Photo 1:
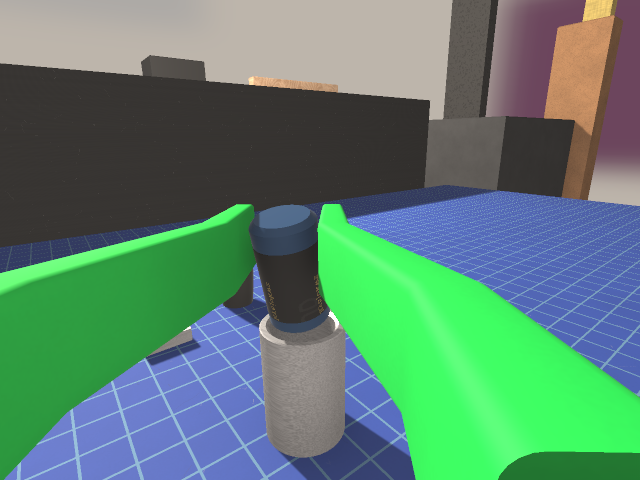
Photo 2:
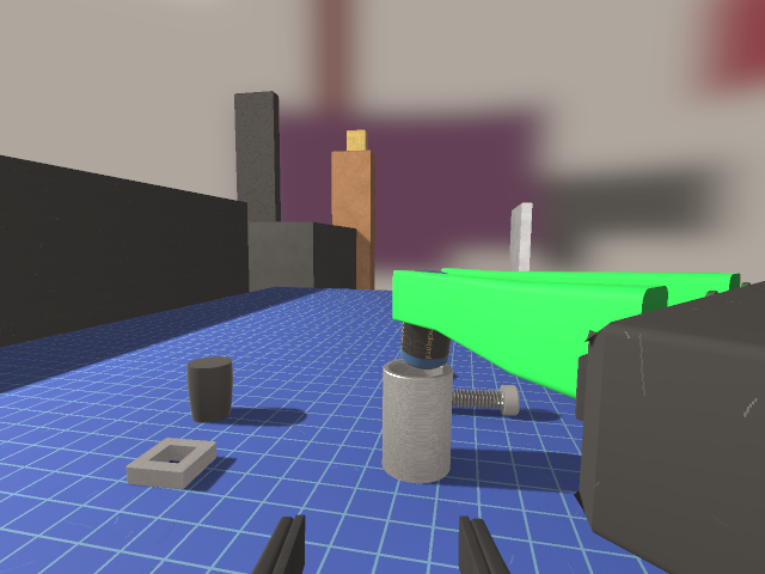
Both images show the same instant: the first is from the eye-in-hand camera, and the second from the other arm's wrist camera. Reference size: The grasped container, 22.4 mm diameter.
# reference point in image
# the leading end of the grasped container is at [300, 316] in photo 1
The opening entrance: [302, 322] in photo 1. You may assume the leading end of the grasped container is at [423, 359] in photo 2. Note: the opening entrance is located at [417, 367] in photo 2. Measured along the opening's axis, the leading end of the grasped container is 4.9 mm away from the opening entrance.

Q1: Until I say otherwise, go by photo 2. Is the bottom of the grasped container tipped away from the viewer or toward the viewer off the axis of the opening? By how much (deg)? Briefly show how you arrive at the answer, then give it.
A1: If it were straight, the grasped container would be seen about 74° from end-on
It's seen about 62° from end-on
Its upper end leans 74 - 62 = 12° toward the viewer, so its bottom points away from the viewer
=> 12° away
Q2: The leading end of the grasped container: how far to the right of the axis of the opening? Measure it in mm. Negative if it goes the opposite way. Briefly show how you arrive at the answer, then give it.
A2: Bottom at [423, 359], opening at [417, 367]
Gap along the axis ≈ 4.9 mm
Pushed straight in, it lands at [423, 369]
Its miss has a component of 6.0 px to the right
Scale that way ≈ 2.13 px/mm
Offset = 6.0 / 2.13 = 2.8 mm
=> 2.8
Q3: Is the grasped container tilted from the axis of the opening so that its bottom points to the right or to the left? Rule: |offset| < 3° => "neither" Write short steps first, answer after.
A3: Bottom at [423, 359]
10 mm back along its center line: [425, 340]
If it were straight, that would be at [424, 338]
The difference has a component of 1.5 px to the right
At about 2.18 px/mm, that's 1.5 / 2.18 = 0.7 mm
Its upper end leans asin(0.7 / 10) = 4° that way, so its bottom points to the left
=> Left
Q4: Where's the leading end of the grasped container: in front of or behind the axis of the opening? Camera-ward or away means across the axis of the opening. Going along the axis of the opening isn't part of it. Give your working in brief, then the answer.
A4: Photo 2: bottom at [423, 359], opening at [417, 367]
Photo 1: bottom at [300, 316], opening at [302, 322]
Let g be the gap along the axis, d the offset away from photo 2's camera, and s the offset to the right in photo 2
s ≈ 2.8 mm
In photo 2 it looks 3.7 mm out along the axis: 0.96 g + 0.3 d = 3.7
In photo 1 it looks -0.6 mm across the axis (right is positive): 0.78 d + 0.63 s = -0.6
Solving: g = 4.8 mm, d = -3.0 mm
=> In front
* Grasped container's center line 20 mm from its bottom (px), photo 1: [292, 270]
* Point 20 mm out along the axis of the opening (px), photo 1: [301, 274]
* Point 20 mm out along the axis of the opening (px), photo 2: [418, 326]
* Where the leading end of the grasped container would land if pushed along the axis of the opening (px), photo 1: [301, 327]
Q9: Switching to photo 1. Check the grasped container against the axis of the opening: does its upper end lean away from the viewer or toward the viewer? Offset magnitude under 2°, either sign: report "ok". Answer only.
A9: Toward
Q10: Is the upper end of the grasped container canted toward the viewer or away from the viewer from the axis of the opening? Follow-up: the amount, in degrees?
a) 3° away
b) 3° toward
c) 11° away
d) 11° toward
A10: d
